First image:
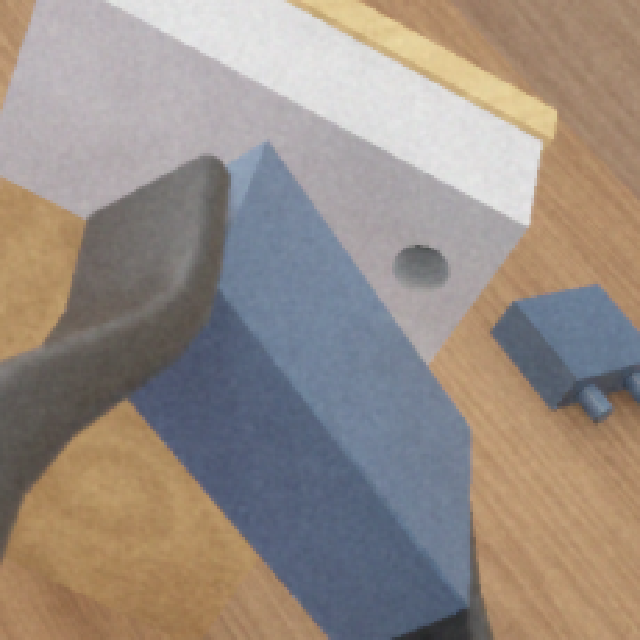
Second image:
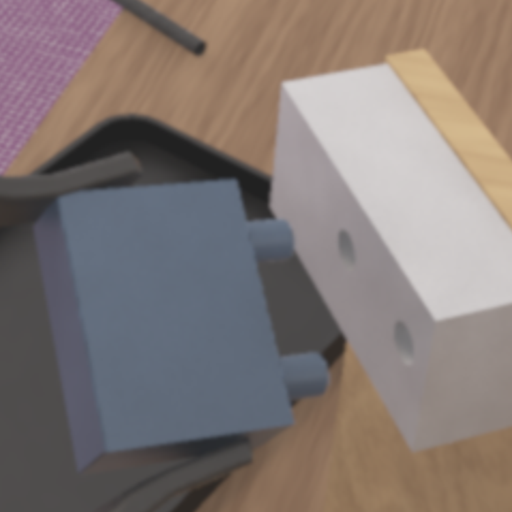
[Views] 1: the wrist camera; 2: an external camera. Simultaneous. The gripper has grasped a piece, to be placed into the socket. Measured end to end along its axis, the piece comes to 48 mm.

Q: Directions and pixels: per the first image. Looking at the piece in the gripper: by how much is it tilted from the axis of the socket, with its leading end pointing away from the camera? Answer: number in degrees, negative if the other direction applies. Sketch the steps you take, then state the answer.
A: Leading end at (331, 279)
30 mm back along its center line: (305, 394)
If it were straight, that would be at (281, 421)
The difference has a component of 30.2 px closer to the camera
At about 6.23 px/mm, that's 30.2 / 6.23 = 4.8 mm
Its back end leans asin(4.8 / 30) = 9° that way, so its leading end points farther from the camera
So: 9

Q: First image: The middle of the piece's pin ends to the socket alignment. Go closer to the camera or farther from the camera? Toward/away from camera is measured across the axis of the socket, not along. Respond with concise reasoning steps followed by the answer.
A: The first image: leading end at (331, 279), socket at (340, 227)
The second image: leading end at (302, 305), socket at (374, 294)
Let g be the gap along the axis, d the offset away from the first image's camera, and s the offset to the right in the first image
s ≈ 1.3 mm
In the first image it looks 7.0 mm out along the axis: 0.56 g + 0.83 d - 0.01 s = 7.0
In the second image it looks 13.9 mm out along the axis: 0.93 g + 0.23 d - 0.29 s = 13.9
Solving: g = 15.9 mm, d = -2.3 mm
So: farther

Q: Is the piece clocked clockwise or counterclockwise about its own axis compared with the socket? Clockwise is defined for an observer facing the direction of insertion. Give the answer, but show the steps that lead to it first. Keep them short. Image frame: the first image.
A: Across its leading end, its midline runs from (257, 176) to (399, 373)
Matched to the socket, that would run from (216, 221) to (443, 335)
So it's rolled about 29° clockwise
So: clockwise

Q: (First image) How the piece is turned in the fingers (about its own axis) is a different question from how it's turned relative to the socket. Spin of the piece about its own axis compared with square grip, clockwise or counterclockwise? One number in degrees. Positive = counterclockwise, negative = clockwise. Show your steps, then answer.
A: Across its leading end, its midline runs from (257, 176) to (399, 373)
Square in the fingers, that would run from (265, 172) to (392, 377)
So it's rolled about 4° counterclockwise
So: 4

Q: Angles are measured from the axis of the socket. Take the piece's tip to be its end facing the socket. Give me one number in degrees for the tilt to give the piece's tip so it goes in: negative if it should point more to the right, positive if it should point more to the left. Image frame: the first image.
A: -3°

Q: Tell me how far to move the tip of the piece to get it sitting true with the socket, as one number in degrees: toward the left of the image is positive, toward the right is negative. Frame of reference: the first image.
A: -3°
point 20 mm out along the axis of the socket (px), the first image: (312, 306)
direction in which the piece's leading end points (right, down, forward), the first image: [0.11, -0.53, 0.84]
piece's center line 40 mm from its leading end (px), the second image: (109, 327)
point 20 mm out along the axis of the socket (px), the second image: (280, 316)
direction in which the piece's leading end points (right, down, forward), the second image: [0.90, -0.02, 0.43]
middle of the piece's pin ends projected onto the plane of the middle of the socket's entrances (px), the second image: (377, 288)
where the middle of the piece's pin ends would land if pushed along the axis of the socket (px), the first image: (353, 218)
